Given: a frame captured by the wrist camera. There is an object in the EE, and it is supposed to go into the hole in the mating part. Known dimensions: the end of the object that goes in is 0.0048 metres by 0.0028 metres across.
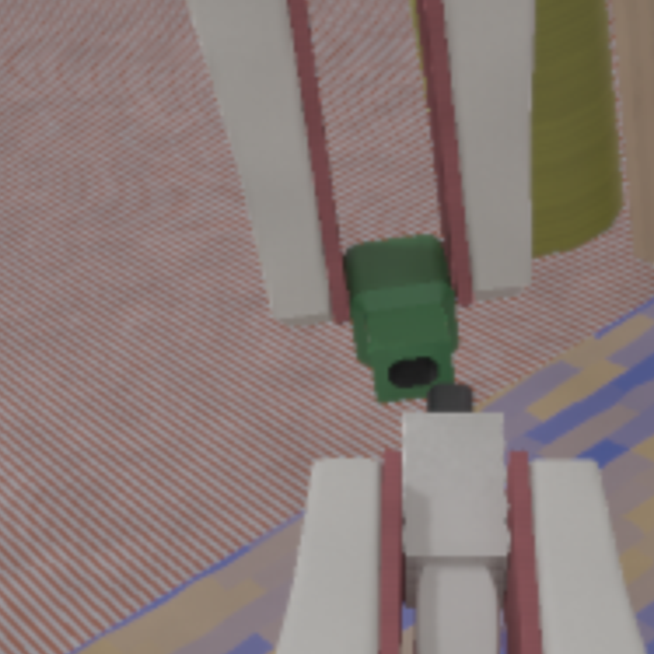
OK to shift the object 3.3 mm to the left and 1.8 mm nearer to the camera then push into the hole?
No. Tilt the object's back end 7 degrees to the right and 8 degrees nearer to the camera, pivoting on its tip. Turn it 6 degrees anticlockwise, as seen from its back end. Then make that move, and push it straight in.

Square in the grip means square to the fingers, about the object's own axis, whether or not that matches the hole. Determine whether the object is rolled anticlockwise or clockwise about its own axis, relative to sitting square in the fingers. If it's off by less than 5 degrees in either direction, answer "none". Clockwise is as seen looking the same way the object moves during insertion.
none
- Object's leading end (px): (450, 393)
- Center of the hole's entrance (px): (413, 372)
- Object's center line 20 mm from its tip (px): (453, 530)
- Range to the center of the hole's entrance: 16.5 cm
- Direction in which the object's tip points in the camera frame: [0.02, -0.72, 0.70]
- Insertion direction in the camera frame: [-0.07, -0.59, 0.80]
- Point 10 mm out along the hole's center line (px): (422, 423)
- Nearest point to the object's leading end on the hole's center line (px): (415, 385)
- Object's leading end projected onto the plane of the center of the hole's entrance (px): (447, 380)
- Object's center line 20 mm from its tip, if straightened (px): (474, 503)
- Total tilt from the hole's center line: 11 degrees
